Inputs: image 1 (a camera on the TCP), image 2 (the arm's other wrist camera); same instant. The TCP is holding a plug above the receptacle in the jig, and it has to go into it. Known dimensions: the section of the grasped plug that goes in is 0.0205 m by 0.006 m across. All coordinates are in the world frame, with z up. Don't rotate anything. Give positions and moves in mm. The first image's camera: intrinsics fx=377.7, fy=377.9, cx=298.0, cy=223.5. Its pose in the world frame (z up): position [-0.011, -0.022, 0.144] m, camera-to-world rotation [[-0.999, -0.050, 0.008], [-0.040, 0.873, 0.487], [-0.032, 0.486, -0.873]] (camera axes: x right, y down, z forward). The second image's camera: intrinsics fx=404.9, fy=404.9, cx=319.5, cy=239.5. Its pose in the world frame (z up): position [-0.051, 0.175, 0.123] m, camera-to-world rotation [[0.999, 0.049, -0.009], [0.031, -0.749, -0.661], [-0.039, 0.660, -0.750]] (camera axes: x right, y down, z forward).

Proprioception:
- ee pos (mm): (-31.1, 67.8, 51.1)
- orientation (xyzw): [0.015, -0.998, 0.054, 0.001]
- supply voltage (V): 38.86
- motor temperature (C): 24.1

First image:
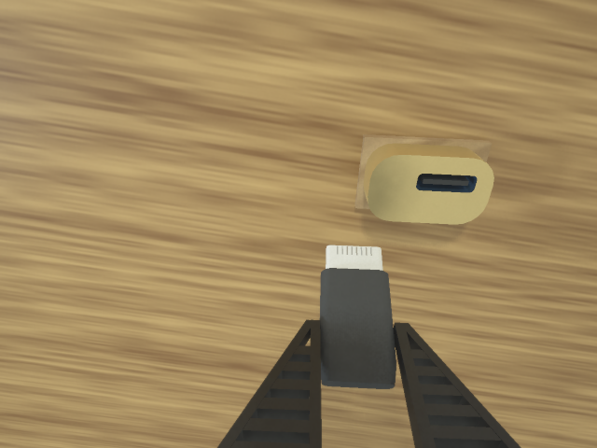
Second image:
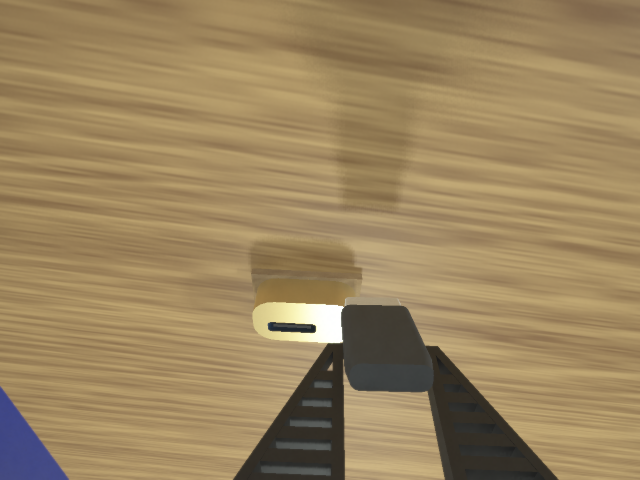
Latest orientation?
[0.015, -0.998, 0.054, 0.001]
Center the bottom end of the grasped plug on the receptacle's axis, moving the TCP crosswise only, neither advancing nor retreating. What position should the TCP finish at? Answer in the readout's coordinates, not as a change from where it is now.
(-62.3, 41.7, 51.1)
